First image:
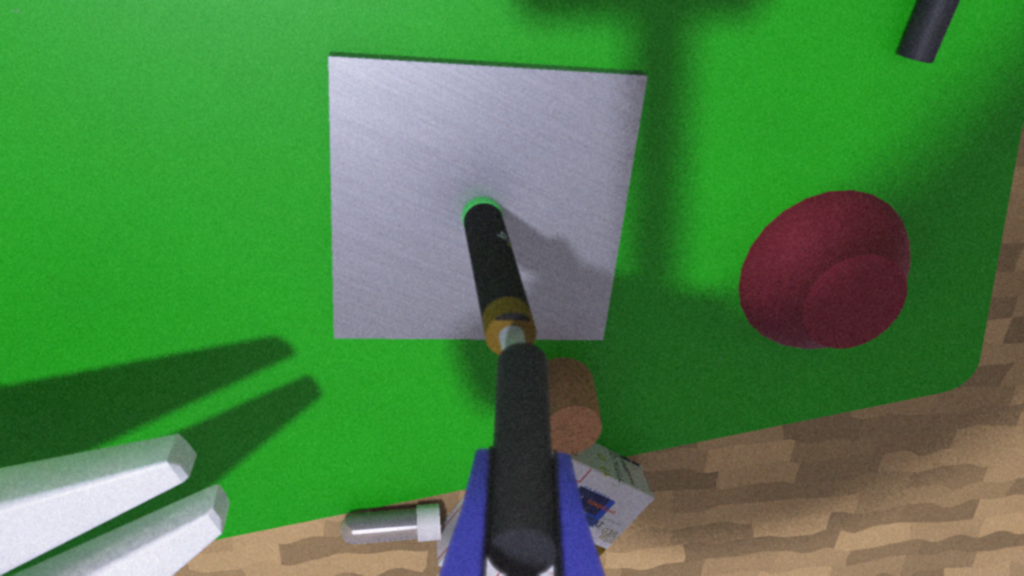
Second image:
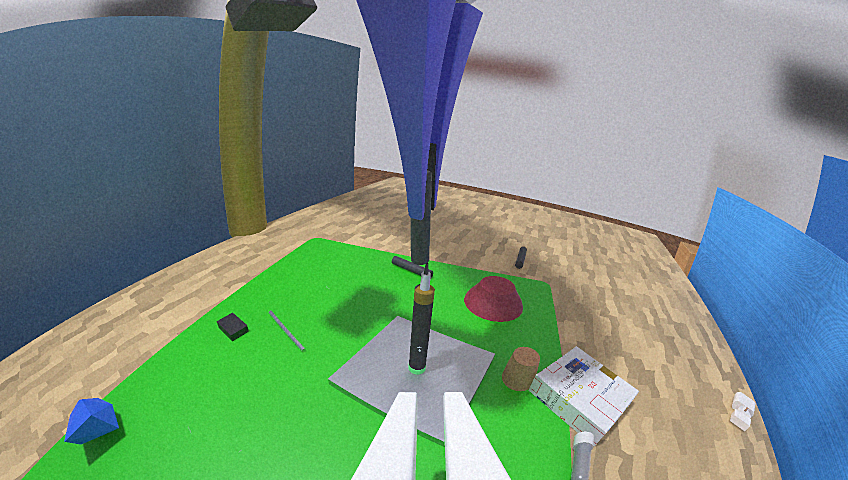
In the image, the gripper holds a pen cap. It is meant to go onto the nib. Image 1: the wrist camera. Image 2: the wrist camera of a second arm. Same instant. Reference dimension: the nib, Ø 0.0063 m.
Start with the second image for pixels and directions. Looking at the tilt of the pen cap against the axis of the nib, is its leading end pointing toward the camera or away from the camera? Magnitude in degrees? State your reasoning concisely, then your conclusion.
If it were straight, the pen cap would be seen about 62° from end-on
It's seen about 55° from end-on
Its back end leans 62 - 55 = 7° toward the camera, so its leading end points away from the camera
Answer: away, 7°

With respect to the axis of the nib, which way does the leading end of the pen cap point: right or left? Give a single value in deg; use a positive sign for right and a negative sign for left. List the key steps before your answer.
Leading end at x=420, y=259
20 mm back along its center line: x=420, y=231
If it were straight, that would be at x=422, y=230
The difference has a component of 1.9 px left
At about 1.7 px/mm, that's 1.9 / 1.7 = 1.1 mm
Its back end leans asin(1.1 / 20) = 3° that way, so its leading end points right
Answer: 3

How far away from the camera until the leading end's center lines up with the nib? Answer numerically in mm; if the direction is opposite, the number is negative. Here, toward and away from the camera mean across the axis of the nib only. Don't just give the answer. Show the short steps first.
The second image: leading end at x=420, y=259, nib at x=427, y=263
The first image: leading end at x=522, y=362, nib at x=521, y=378
Let g be the gap along the axis, d the offset away from the second image's camera, and s the offset to the right in the second image
s ≈ -4.6 mm
In the second image it looks 1.6 mm out along the axis: 0.88 g + 0.47 d + 0.01 s = 1.6
In the first image it looks 1.0 mm across the axis (right is positive): 0.99 d + 0.16 s = 1.0
Solving: g = 0.9 mm, d = 1.8 mm
Answer: -1.8
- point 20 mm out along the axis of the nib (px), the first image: x=535, y=433
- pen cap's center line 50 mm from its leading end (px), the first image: x=522, y=526
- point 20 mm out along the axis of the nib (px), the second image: x=430, y=233
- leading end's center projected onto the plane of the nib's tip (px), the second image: x=419, y=261
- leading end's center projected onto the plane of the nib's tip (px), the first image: x=522, y=360

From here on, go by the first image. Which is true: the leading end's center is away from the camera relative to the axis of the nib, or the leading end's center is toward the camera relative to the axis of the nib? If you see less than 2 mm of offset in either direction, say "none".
toward

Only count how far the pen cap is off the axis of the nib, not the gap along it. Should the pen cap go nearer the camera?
No
